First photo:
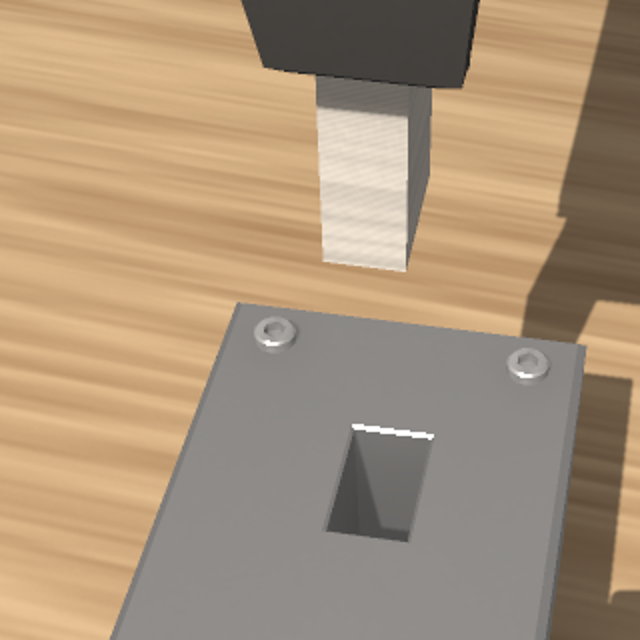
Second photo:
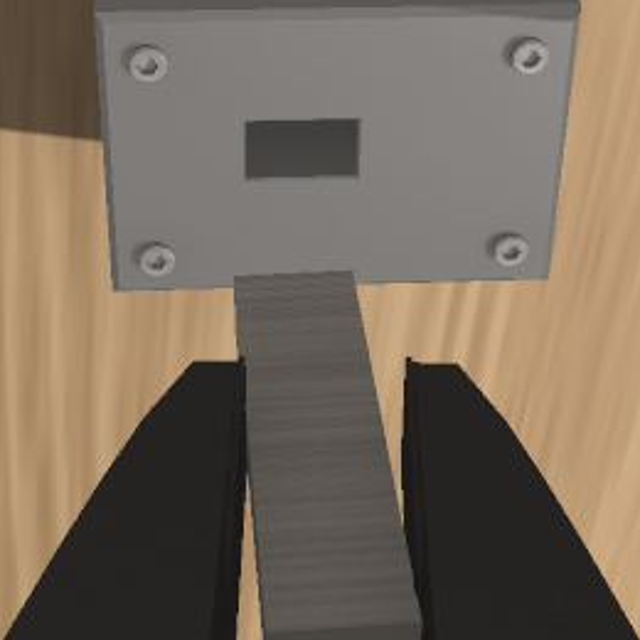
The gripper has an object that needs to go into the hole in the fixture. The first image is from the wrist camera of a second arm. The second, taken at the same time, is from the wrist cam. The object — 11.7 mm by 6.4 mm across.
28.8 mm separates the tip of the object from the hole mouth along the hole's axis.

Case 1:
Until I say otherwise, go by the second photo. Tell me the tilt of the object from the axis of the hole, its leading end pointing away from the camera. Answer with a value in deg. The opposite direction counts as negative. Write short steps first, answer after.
Leading end at (293, 299)
30 mm back along its center line: (321, 500)
If it were straight, that would be at (315, 505)
The difference has a component of 4.8 px toward the camera
At about 8.72 px/mm, that's 4.8 / 8.72 = 0.6 mm
Its tail end leans asin(0.6 / 30) = 1° that way, so its leading end points away from the camera
So: 1
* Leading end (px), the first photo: (378, 217)
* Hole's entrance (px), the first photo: (380, 481)
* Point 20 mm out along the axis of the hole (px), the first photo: (375, 322)
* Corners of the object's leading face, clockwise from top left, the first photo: (351, 166), (429, 176), (406, 272), (323, 261)
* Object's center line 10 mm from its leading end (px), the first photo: (377, 112)
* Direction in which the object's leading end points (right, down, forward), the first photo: [-0.04, 0.64, 0.77]
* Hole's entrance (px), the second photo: (301, 150)
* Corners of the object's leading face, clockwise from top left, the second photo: (233, 275), (352, 270), (351, 323), (235, 329)
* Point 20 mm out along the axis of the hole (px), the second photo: (314, 248)
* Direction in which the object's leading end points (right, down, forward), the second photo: [-0.09, -0.56, 0.82]
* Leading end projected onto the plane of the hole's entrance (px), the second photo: (277, 151)
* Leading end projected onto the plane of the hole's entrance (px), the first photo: (384, 459)
